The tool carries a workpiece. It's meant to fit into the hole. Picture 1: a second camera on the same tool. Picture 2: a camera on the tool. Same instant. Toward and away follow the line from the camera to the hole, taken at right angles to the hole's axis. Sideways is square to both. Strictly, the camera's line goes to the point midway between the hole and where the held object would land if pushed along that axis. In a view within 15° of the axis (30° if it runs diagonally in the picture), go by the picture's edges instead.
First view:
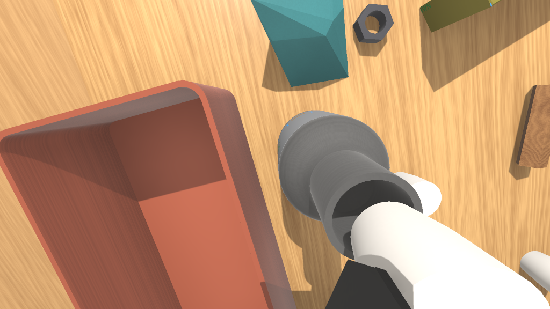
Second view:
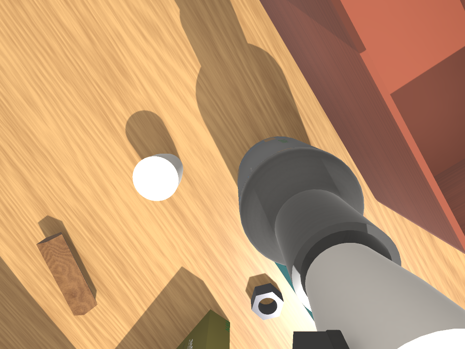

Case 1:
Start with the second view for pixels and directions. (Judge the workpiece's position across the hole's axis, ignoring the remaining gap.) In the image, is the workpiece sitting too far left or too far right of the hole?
Left
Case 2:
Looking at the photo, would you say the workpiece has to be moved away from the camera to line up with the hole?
Yes
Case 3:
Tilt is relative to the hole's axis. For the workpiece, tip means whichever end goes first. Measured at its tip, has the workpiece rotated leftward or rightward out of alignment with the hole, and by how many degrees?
Leftward, 2°
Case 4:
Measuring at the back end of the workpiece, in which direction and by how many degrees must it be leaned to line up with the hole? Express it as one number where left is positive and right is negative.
+2°
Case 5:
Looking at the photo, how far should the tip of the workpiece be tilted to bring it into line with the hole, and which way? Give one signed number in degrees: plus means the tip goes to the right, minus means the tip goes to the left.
2°
